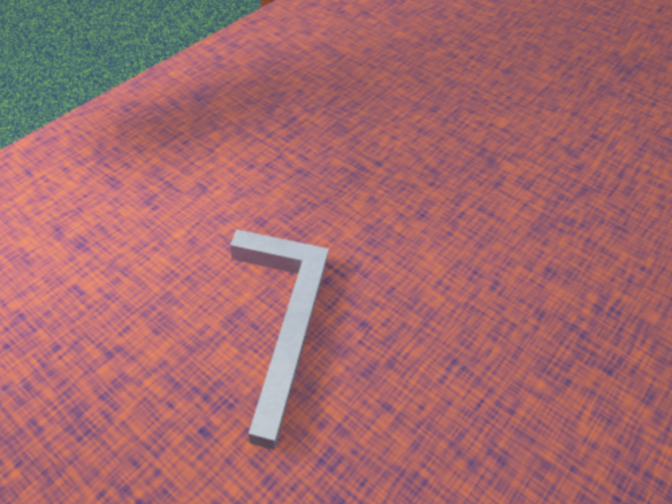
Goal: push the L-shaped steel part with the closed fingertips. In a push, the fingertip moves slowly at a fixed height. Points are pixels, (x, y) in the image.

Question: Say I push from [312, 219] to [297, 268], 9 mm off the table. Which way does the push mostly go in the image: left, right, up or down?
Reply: down

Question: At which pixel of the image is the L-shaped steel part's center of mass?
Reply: [285, 312]

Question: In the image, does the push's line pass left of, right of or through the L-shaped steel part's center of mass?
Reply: Through it

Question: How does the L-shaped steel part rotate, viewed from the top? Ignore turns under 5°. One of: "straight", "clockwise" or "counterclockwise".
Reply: straight
